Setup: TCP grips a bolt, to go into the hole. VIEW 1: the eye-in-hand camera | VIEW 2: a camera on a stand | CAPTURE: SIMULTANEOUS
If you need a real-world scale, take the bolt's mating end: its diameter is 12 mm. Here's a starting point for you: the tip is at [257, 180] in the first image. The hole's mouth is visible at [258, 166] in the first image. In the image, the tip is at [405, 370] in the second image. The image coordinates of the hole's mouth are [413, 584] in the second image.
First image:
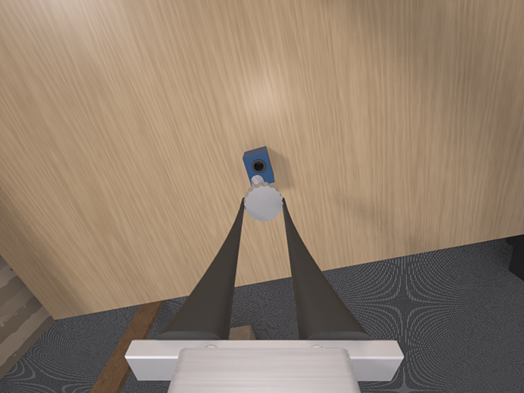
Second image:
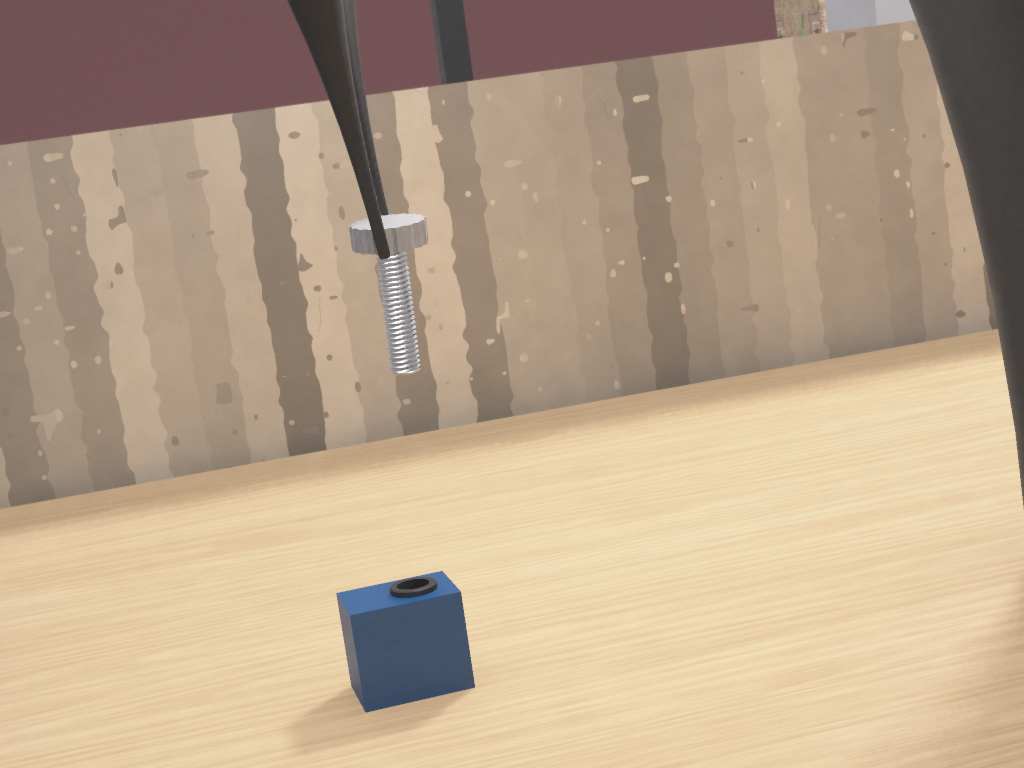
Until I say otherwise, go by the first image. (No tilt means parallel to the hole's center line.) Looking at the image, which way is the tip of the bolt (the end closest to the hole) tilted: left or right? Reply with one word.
left
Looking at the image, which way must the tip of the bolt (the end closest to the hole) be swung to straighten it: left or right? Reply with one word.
right
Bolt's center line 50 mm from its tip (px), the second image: [390, 243]
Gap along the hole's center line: 84 mm
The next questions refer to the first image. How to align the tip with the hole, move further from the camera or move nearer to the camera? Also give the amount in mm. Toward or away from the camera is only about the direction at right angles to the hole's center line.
Further, 10 mm
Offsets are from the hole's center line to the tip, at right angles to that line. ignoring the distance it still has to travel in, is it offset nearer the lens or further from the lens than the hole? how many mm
nearer the lens, 10 mm
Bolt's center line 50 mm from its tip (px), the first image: [262, 200]
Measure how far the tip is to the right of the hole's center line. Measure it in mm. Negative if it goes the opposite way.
-1
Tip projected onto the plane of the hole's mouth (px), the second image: [437, 580]
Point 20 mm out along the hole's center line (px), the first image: [258, 170]
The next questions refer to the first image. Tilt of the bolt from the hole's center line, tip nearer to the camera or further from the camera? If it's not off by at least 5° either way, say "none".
none
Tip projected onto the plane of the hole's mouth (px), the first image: [258, 159]
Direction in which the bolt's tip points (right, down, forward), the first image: [-0.11, -0.36, 0.93]
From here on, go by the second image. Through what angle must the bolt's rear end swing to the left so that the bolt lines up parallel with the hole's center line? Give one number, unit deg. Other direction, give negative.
1.4
